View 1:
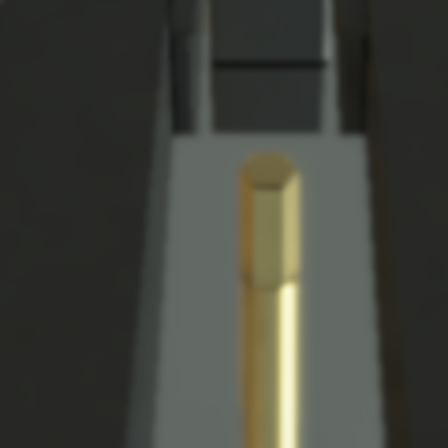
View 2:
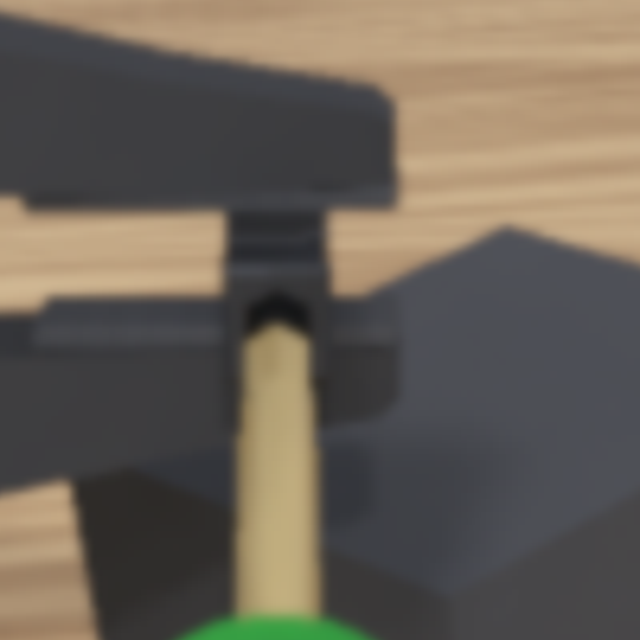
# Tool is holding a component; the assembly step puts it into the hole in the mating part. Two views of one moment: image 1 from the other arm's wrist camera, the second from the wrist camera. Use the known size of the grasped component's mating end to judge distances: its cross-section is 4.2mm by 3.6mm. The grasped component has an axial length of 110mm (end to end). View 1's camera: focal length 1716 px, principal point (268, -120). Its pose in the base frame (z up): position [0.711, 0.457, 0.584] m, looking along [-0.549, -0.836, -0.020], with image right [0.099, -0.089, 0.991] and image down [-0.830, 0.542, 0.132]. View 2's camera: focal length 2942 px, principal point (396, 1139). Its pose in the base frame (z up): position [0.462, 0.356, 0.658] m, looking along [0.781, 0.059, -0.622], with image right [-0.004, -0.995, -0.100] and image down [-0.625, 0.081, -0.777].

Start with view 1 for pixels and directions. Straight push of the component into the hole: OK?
Yes. It's lined up and straight, so slide it straight in.
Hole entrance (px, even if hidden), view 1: (268, 103)
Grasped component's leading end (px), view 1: (268, 168)
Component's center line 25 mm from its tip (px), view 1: (268, 404)
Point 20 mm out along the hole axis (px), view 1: (268, 307)
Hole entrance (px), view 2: (278, 326)
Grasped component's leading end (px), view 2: (278, 357)
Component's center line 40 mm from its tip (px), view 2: (277, 618)
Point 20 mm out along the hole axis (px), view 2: (278, 437)
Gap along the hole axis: 6.0 mm
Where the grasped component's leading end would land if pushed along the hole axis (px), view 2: (278, 326)
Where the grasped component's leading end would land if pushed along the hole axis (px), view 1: (268, 103)
